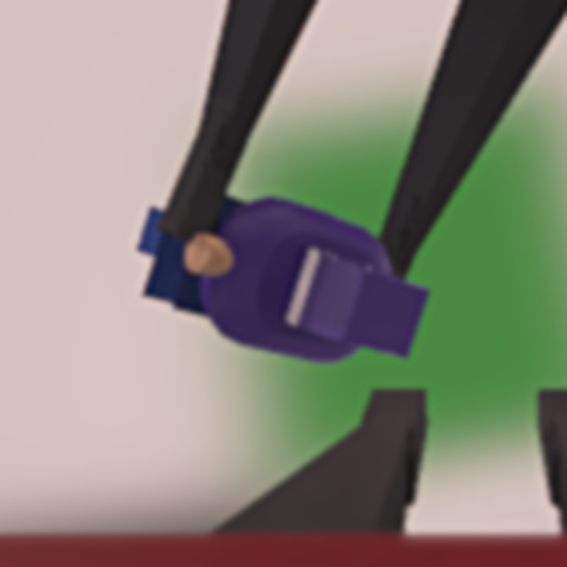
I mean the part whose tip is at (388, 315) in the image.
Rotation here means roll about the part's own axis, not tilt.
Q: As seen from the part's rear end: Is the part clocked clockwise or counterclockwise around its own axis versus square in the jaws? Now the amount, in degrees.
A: 6° clockwise

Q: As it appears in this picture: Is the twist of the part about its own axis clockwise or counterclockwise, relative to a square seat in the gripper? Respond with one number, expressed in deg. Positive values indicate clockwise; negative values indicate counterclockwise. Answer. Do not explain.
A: -6

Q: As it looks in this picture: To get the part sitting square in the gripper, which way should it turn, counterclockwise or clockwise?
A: clockwise
